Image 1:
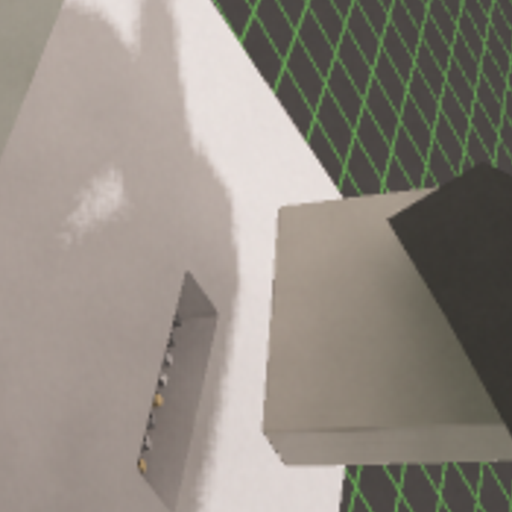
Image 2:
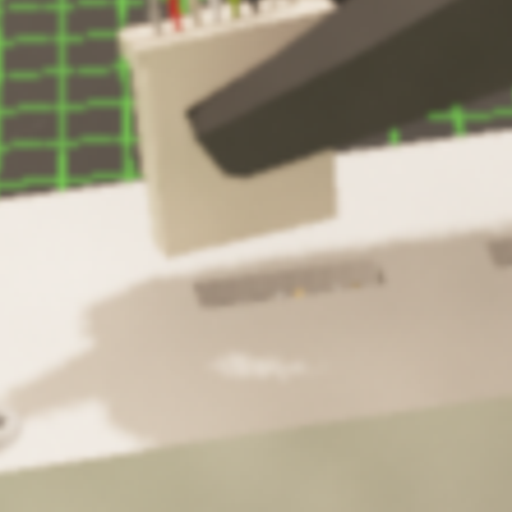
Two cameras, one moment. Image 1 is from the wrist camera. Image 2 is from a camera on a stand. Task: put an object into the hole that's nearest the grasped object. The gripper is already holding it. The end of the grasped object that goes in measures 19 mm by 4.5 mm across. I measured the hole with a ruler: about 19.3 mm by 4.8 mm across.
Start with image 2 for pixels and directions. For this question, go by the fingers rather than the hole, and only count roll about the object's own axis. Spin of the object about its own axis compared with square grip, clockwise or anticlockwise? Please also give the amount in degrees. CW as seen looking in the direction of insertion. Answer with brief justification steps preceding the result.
Across its leading end, its midline runs from (158, 253) to (332, 211)
Square in the fingers, that would run from (153, 245) to (338, 218)
So it's rolled about 11° anticlockwise
So: anticlockwise, 11°

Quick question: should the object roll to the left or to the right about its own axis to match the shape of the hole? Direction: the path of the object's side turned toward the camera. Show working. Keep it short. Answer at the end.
Across its leading end, its midline runs from (158, 253) to (332, 211)
Matched to the hole, that would run from (153, 245) to (338, 218)
So it's rolled about 11° to the right
So: left

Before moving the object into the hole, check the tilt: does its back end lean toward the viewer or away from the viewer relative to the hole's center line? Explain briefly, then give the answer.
Leading end at (246, 232)
20 mm back along its center line: (229, 49)
If it were straight, that would be at (236, 65)
The difference has a component of 18.6 px away from the viewer
At about 5.5 px/mm, that's 18.6 / 5.5 = 3.4 mm
Its back end leans asin(3.4 / 20) = 10° that way, so its leading end points toward the viewer
So: away

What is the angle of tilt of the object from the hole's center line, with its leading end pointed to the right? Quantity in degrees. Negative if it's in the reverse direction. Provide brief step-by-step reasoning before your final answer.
Leading end at (246, 232)
20 mm back along its center line: (229, 49)
If it were straight, that would be at (236, 65)
The difference has a component of 6.5 px to the left
At about 10.3 px/mm, that's 6.5 / 10.3 = 0.6 mm
Its back end leans asin(0.6 / 20) = 2° that way, so its leading end points to the right
So: 2
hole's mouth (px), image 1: (180, 385)
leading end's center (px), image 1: (280, 330)
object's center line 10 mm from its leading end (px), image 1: (428, 319)
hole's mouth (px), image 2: (288, 283)
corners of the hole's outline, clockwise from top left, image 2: (192, 282), (375, 256), (385, 283), (199, 310)
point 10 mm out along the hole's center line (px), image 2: (285, 204)
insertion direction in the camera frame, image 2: [0.04, 0.76, 0.65]
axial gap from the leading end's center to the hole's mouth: 6.8 mm
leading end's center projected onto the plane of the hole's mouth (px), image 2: (249, 285)
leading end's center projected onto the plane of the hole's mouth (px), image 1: (193, 349)
